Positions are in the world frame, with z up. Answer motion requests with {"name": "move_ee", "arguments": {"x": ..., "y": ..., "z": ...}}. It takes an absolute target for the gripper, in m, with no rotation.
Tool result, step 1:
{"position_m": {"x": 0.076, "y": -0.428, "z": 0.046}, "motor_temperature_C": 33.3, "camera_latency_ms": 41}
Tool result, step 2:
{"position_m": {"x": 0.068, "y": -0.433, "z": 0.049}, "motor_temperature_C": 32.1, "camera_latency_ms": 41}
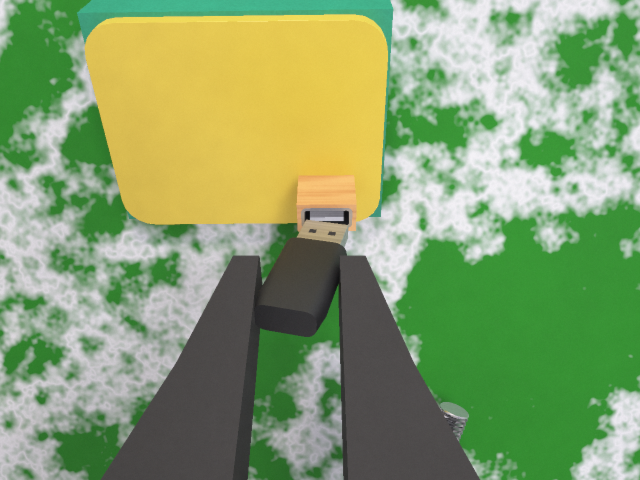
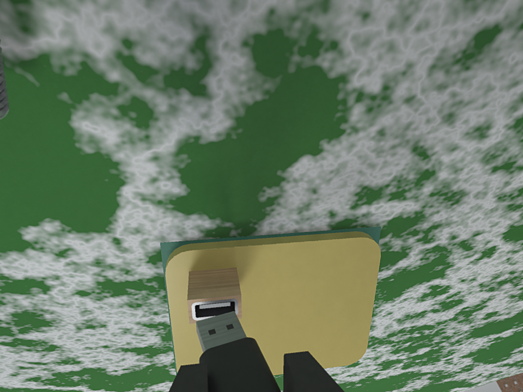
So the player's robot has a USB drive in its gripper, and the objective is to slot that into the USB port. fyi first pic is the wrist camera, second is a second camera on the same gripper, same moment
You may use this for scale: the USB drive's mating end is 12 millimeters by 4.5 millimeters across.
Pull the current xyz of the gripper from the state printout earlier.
{"x": 0.068, "y": -0.433, "z": 0.049}
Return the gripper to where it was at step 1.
{"name": "move_ee", "arguments": {"x": 0.076, "y": -0.428, "z": 0.046}}
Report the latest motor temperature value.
32.1 C
